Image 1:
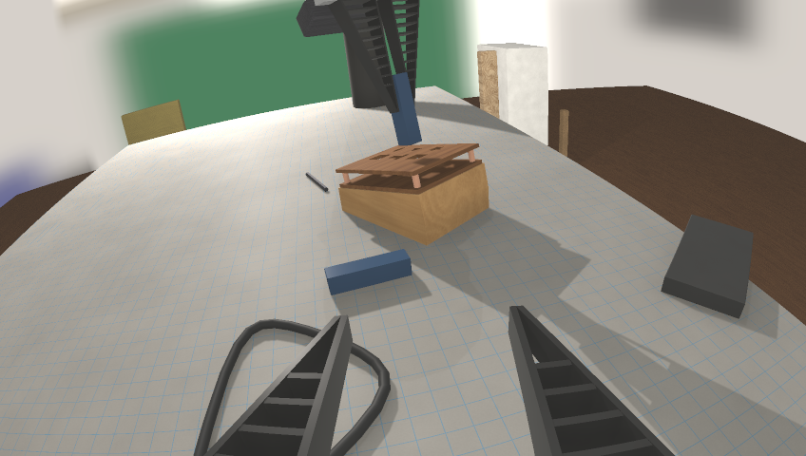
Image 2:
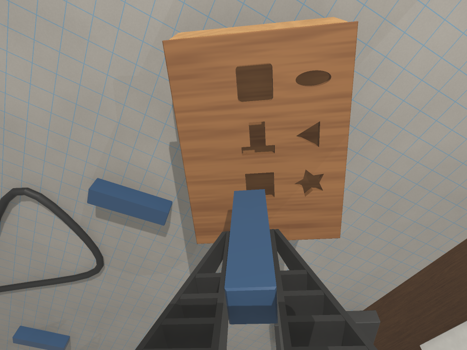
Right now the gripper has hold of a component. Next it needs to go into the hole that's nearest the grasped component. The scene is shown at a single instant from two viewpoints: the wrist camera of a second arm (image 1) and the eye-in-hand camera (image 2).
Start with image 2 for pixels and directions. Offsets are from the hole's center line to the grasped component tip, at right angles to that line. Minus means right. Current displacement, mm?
4.9 mm
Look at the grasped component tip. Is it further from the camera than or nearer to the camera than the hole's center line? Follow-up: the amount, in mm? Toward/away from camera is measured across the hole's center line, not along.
further, 2.1 mm
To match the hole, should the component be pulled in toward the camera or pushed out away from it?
Pulled in
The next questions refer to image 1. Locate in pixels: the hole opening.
x=416, y=156
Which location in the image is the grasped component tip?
x=410, y=143
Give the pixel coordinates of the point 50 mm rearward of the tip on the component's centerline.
x=396, y=82
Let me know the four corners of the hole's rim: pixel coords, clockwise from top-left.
x=404, y=159, x=416, y=154, x=428, y=154, x=416, y=159
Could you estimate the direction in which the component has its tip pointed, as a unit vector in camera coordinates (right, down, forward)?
[0.22, 0.91, 0.35]
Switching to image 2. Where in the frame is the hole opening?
x=260, y=185
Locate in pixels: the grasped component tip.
x=250, y=202
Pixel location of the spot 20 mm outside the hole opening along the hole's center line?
x=261, y=206
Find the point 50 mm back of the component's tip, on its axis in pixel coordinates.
x=251, y=289
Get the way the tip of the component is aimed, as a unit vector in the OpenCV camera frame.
[0.05, -0.41, 0.91]
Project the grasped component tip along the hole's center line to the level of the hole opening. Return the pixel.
x=250, y=190
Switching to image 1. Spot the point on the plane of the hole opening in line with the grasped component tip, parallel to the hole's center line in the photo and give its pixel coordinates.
x=413, y=158
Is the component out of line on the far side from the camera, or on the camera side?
On the camera side, 4.8 mm.
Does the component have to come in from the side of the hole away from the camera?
No
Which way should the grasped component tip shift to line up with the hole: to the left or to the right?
right
